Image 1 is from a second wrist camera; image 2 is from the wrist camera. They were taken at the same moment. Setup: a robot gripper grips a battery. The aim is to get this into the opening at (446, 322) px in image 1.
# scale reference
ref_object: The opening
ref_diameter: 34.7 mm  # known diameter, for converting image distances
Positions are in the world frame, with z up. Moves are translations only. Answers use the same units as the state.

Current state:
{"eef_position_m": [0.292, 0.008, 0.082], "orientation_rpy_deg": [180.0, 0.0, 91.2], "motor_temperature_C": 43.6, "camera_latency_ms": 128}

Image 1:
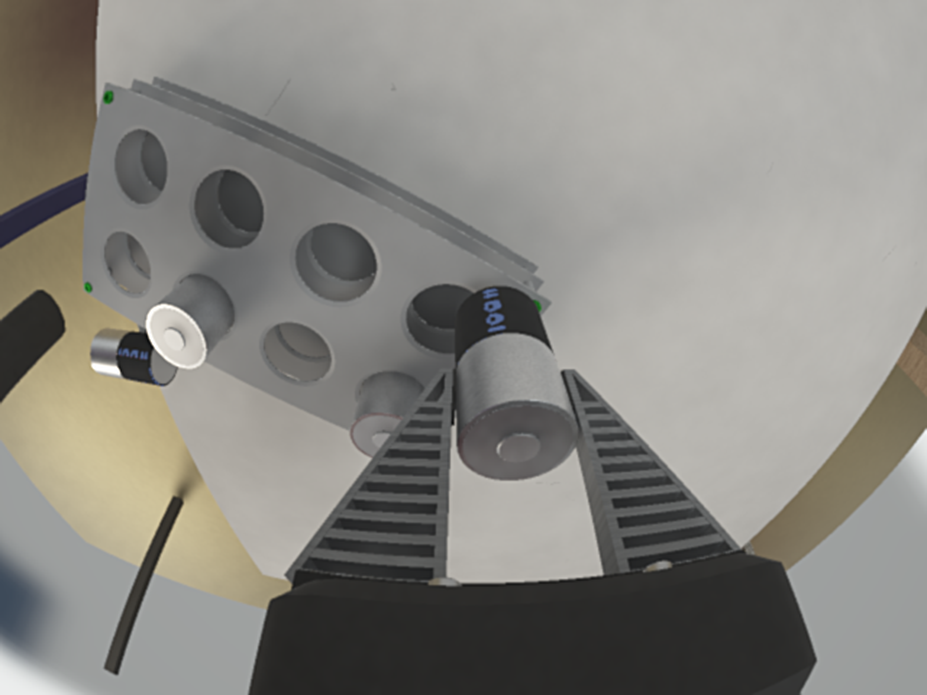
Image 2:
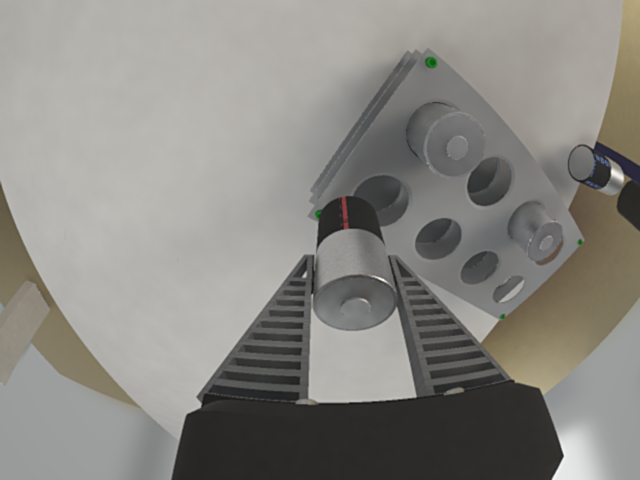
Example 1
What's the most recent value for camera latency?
128 ms

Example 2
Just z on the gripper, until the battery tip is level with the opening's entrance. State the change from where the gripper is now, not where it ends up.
[0.000, 0.000, -0.011]
